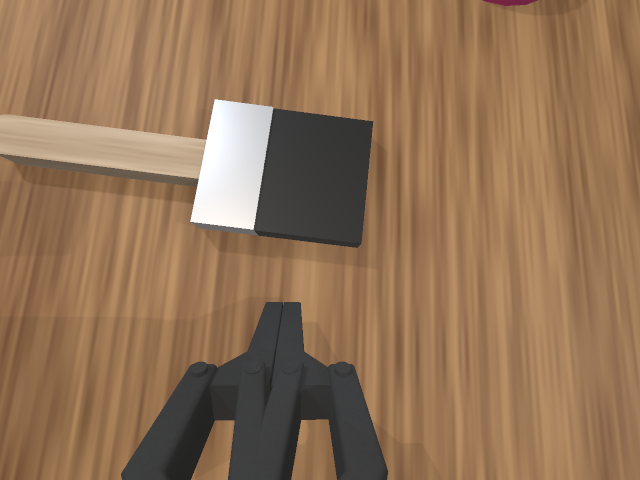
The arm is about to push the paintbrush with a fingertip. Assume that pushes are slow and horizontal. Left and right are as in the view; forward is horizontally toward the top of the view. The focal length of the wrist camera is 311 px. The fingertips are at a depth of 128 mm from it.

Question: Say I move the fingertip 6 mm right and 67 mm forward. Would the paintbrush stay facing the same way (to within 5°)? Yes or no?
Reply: No

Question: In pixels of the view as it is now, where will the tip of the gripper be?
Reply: (299, 162)

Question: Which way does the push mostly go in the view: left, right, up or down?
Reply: up
